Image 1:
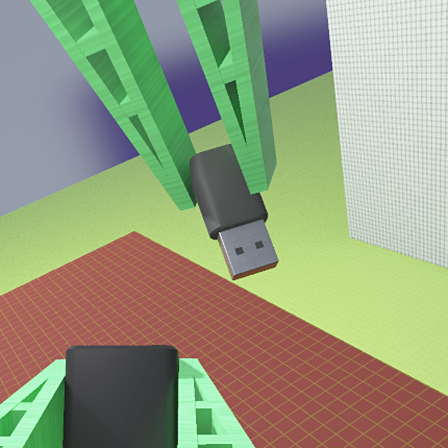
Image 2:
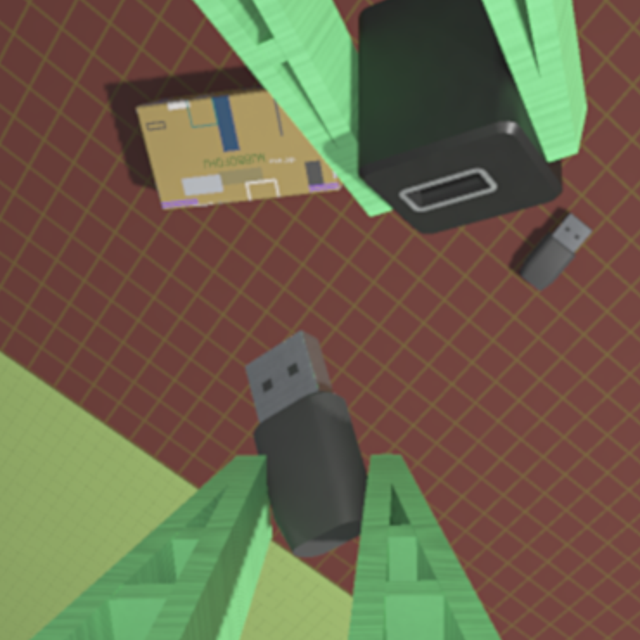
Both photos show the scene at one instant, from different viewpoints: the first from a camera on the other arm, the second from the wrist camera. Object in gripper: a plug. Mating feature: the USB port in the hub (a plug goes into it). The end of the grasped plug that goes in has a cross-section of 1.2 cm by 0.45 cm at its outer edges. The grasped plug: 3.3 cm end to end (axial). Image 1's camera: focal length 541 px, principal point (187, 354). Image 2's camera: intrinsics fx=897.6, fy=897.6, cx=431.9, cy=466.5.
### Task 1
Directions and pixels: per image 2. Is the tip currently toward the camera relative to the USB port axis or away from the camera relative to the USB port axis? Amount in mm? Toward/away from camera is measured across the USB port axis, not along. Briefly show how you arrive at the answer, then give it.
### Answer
Image 2: tip at (281, 351), USB port at (447, 190)
Image 1: tip at (255, 271), USB port at (134, 352)
Let g be the gap along the axis, d the offset away from image 2's camera, and s the offset to the right in image 2
s ≈ -25.9 mm
In image 2 it looks 24.0 mm out along the axis: 0.85 g + 0.52 d + 0.06 s = 24.0
In image 1 it looks 20.7 mm out along the axis: 0.99 g - 0.13 d - 0.1 s = 20.7
Solving: g = 20.4 mm, d = 15.8 mm
So: away, 15.8 mm
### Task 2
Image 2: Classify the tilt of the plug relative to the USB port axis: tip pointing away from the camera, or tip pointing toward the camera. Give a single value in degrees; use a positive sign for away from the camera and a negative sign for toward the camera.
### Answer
10
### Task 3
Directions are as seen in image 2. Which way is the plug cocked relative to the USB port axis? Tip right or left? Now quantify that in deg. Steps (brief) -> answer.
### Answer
Tip at (281, 351)
30 mm back along its center line: (327, 519)
If it were straight, that would be at (275, 536)
The difference has a component of 53.3 px right
At about 6.71 px/mm, that's 53.3 / 6.71 = 7.9 mm
Its back end leans asin(7.9 / 30) = 15° that way, so its tip points left
So: left, 15 degrees
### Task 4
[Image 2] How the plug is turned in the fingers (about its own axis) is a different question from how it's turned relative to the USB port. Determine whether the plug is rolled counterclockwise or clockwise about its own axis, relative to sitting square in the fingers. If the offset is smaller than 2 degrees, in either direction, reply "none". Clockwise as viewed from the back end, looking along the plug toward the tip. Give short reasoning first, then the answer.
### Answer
Across its tip, its midline runs from (253, 369) to (309, 333)
Square in the fingers, that would run from (244, 361) to (317, 342)
So it's rolled about 32° counterclockwise
So: counterclockwise
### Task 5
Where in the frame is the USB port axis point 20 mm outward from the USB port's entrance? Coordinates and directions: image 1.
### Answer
(135, 274)
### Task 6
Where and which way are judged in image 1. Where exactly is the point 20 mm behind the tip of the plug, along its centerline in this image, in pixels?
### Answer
(229, 200)
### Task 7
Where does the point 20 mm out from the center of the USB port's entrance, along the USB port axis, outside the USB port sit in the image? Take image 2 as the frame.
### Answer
(450, 312)
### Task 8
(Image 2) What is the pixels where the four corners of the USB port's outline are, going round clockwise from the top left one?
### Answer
(403, 193), (478, 170), (492, 187), (419, 208)
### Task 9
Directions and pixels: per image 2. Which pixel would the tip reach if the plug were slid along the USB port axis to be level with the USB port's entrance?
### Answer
(284, 237)
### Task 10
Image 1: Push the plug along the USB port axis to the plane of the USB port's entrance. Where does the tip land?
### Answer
(257, 351)
